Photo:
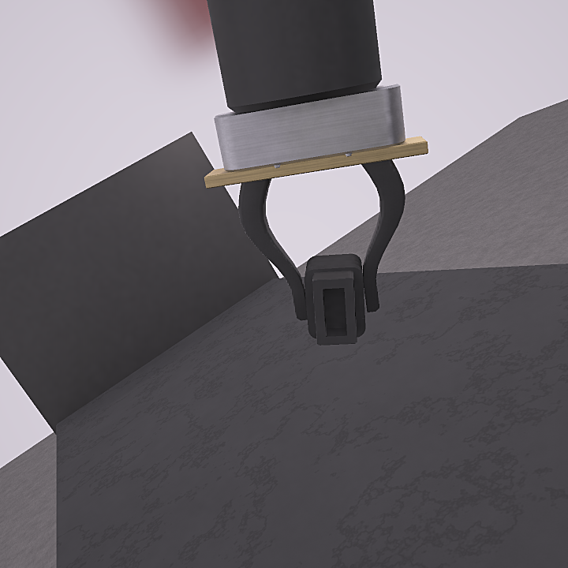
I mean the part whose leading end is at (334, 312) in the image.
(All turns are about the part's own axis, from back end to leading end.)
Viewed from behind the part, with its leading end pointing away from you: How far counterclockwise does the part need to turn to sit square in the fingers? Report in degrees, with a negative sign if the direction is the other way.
-5
